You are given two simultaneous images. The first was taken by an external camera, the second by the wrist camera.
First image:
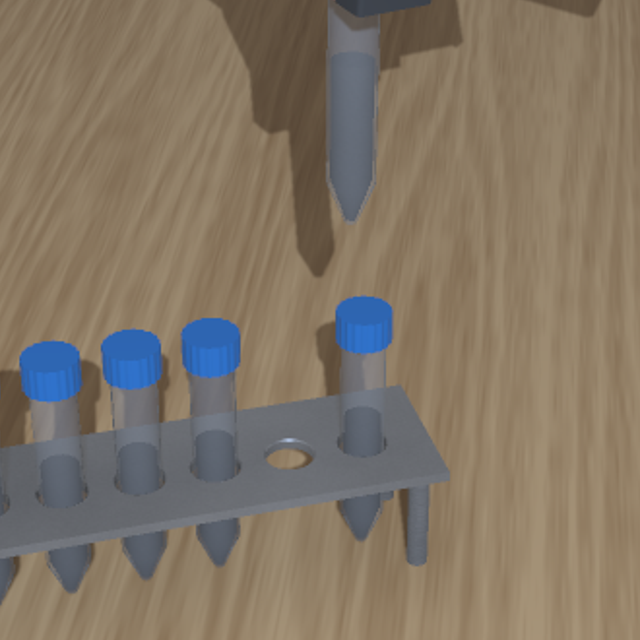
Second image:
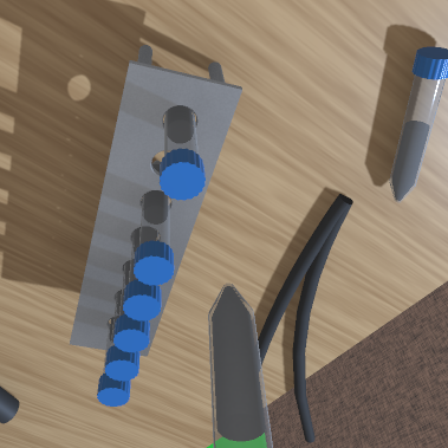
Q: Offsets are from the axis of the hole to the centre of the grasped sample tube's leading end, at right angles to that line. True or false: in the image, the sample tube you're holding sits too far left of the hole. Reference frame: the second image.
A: False
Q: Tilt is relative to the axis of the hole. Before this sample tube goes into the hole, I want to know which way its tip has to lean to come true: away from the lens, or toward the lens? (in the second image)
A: Toward the lens
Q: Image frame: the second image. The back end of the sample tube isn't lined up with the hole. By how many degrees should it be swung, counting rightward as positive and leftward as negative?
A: +2°
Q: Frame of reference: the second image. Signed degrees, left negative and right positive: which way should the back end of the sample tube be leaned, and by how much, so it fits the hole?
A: +2°
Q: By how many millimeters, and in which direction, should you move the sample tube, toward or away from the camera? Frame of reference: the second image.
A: 6 mm away from the camera
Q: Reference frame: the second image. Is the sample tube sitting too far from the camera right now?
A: No
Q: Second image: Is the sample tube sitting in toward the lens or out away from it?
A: in
